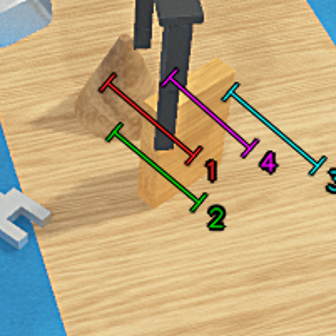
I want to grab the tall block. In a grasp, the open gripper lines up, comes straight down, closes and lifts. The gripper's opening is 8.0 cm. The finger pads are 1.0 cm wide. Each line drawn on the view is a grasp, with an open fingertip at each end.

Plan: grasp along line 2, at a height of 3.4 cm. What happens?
It's held firmly, and lifts cleanly.
